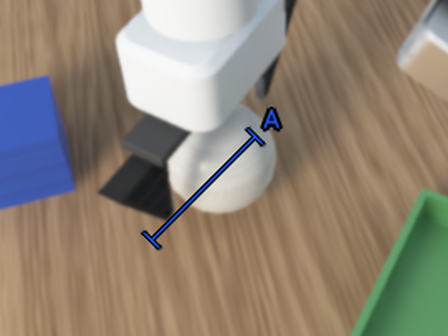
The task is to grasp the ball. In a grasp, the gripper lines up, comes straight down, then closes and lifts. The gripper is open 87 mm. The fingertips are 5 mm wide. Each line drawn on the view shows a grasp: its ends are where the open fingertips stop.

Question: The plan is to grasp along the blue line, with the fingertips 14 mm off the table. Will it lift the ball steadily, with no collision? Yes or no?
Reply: Yes
